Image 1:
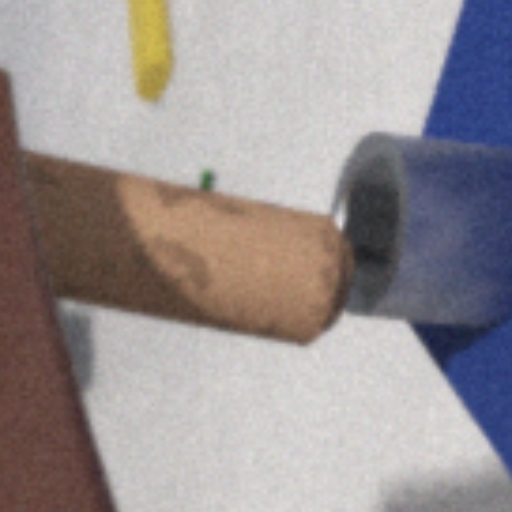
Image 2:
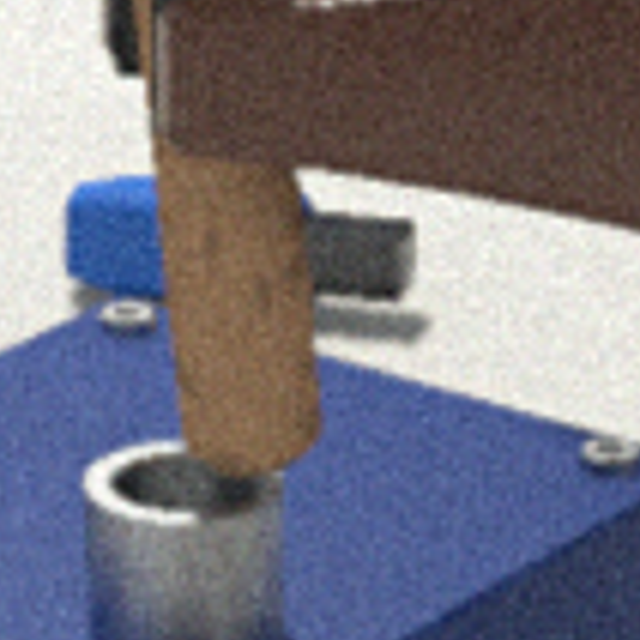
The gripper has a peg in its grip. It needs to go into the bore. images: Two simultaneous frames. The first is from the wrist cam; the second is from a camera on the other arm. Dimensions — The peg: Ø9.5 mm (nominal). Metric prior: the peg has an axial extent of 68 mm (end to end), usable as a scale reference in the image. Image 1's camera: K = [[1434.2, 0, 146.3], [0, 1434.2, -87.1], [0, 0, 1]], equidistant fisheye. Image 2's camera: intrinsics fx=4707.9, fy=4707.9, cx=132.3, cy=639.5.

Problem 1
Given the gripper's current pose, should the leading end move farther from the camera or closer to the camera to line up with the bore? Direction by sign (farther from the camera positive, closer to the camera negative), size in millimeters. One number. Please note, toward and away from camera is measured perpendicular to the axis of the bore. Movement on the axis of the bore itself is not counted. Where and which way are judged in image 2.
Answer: +0.1
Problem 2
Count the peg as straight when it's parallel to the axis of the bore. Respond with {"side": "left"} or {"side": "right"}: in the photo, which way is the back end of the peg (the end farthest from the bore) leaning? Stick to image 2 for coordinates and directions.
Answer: {"side": "left"}
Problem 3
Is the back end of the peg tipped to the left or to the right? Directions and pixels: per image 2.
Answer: left
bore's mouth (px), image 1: (365, 223)
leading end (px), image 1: (336, 284)
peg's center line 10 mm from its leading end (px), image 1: (202, 258)
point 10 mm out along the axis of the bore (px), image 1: (236, 207)
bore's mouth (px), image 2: (185, 481)
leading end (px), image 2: (254, 454)
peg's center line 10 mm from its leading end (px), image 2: (241, 321)
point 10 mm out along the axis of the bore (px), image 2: (185, 344)
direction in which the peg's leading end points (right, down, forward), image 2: [0.10, 0.86, 0.49]
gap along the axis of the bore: 2.1 mm
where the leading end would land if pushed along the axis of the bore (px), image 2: (254, 482)
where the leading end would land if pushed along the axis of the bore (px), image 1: (362, 287)
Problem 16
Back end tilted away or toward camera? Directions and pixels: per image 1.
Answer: away
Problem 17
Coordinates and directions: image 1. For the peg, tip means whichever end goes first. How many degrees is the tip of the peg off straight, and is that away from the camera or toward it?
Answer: 5°, toward the camera
